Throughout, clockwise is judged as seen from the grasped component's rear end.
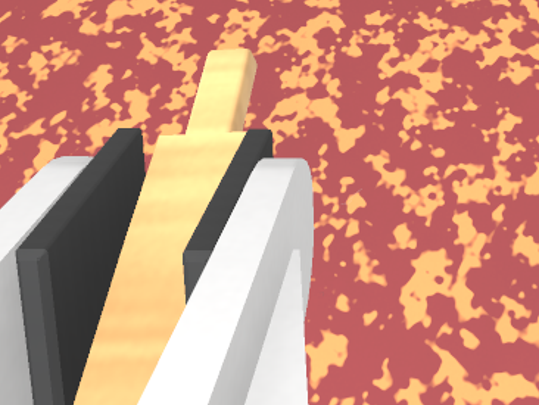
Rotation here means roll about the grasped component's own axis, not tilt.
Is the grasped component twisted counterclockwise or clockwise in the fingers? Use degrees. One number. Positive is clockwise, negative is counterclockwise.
-6
